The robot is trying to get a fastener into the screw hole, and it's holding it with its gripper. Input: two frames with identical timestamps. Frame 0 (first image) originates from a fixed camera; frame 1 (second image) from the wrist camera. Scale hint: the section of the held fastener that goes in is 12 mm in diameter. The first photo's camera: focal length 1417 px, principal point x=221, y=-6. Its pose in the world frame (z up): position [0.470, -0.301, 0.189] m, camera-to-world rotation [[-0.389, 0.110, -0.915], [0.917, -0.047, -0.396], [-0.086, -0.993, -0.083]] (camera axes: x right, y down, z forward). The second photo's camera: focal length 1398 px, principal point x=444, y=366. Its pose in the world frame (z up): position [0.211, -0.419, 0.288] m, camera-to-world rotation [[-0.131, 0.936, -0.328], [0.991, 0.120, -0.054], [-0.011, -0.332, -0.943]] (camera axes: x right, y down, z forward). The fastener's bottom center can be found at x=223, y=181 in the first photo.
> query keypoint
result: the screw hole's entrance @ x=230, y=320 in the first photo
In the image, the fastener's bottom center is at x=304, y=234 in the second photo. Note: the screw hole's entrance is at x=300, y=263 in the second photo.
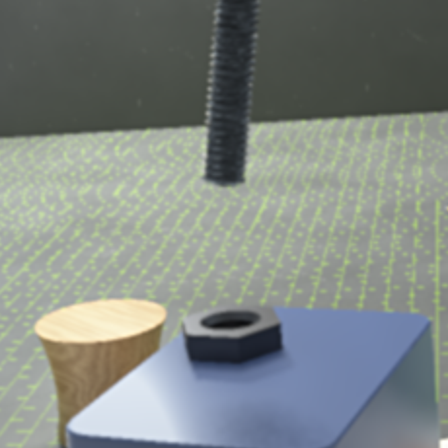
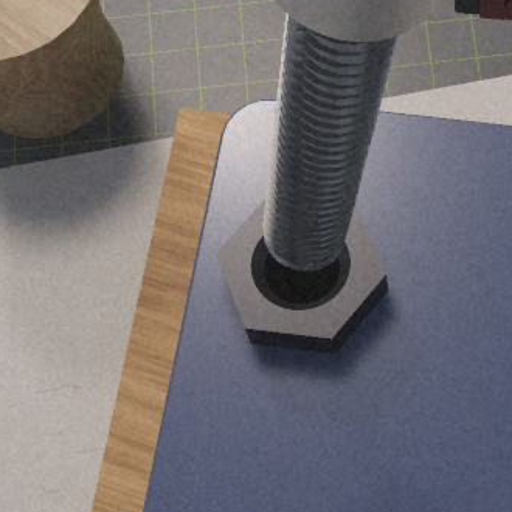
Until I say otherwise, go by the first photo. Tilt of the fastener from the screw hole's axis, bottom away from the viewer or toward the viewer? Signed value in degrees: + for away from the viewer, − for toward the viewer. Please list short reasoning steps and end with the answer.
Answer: If it were straight, the fastener would be seen about 78° from end-on
It's seen about 74° from end-on
Its upper end leans 78 - 74 = 4° toward the viewer, so its bottom points away from the viewer
=> +4
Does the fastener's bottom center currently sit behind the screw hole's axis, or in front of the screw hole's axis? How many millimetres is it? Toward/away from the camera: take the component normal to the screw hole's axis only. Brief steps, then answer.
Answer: The first photo: bottom at x=223, y=181, screw hole at x=230, y=320
The second photo: bottom at x=304, y=234, screw hole at x=300, y=263
Let g be the gap along the axis, d the offset away from the first photo's camera, and s the offset to the right in the first photo
s ≈ 1.4 mm
In the first photo it looks 36.0 mm out along the axis: 0.95 g + 0.3 d = 36.0
In the second photo it looks 3.9 mm out along the axis: 0.41 g + 0.91 d + 0.01 s = 3.9
Solving: g = 42.6 mm, d = -14.9 mm
=> in front, 14.9 mm
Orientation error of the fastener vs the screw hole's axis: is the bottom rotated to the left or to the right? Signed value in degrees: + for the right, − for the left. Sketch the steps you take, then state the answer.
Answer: Bottom at x=223, y=181
30 mm back along its center line: x=232, y=70
If it were straight, that would be at x=213, y=69
The difference has a component of 18.7 px to the right
At about 3.8 px/mm, that's 18.7 / 3.8 = 4.9 mm
Its upper end leans asin(4.9 / 30) = 9° that way, so its bottom points to the left
=> -9
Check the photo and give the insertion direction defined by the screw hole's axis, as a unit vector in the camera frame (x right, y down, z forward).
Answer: [0.09, 0.99, 0.08]
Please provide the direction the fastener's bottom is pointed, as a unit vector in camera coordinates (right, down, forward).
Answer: [-0.08, 0.99, 0.15]
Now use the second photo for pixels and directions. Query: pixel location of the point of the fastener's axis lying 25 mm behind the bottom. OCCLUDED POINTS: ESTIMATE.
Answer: x=318, y=154
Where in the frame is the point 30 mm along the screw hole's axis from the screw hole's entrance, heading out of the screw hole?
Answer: x=279, y=185
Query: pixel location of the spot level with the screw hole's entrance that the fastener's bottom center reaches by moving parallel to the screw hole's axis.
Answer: x=330, y=339
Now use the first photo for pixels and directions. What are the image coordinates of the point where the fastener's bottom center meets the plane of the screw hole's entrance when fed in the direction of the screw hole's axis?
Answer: x=237, y=337
